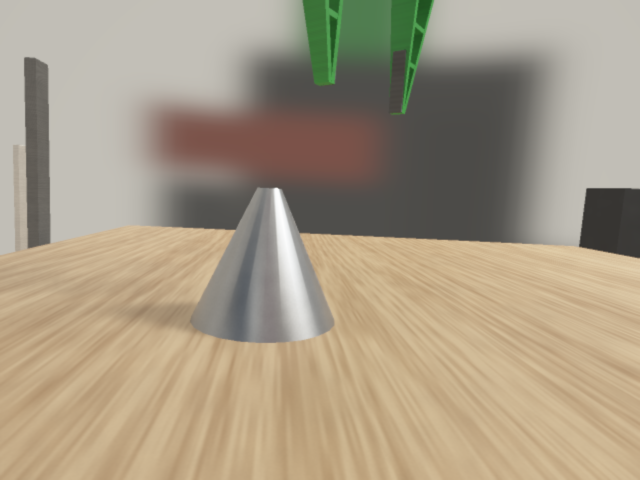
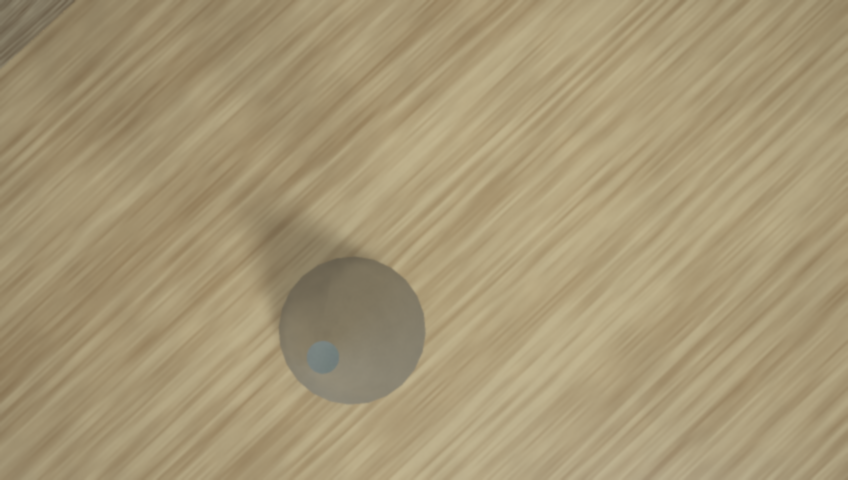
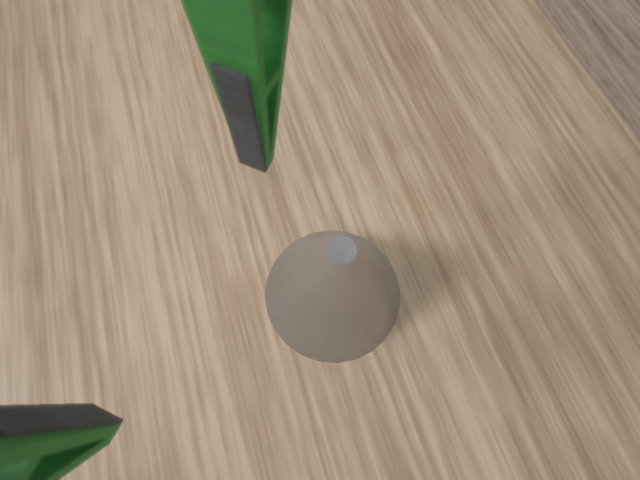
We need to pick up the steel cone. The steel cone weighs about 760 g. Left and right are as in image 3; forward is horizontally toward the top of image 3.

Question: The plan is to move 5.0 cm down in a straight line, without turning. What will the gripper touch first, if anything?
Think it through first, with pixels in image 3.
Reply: Path of the gripper's tip: (188, 275) to (229, 316)
Height above the table: 11.0 cm to 6.0 cm
Nothing is in the way.
Answer: Nothing
